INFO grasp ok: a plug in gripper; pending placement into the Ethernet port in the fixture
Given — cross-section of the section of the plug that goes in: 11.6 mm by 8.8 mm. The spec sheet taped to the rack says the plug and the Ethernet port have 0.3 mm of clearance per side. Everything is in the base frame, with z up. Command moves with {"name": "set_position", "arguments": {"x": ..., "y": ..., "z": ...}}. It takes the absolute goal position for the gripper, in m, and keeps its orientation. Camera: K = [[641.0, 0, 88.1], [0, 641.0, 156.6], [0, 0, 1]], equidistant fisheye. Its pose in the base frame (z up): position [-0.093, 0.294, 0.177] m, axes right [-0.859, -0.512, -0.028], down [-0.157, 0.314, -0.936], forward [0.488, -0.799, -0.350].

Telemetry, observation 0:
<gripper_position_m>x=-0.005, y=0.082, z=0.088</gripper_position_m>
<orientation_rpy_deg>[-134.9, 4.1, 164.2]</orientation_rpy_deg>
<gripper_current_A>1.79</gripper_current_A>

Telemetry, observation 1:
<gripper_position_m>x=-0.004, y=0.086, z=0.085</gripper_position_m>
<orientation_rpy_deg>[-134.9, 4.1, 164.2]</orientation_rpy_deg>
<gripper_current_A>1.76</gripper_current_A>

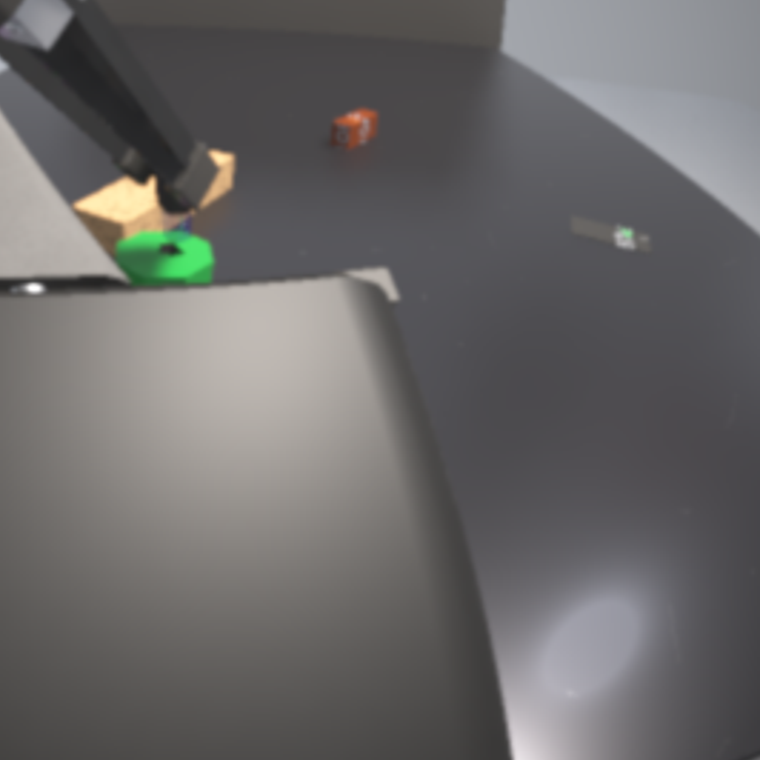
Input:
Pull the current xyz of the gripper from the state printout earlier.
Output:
x=-0.004, y=0.086, z=0.085
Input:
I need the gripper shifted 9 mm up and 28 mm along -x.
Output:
{"name": "set_position", "arguments": {"x": -0.032, "y": 0.086, "z": 0.094}}
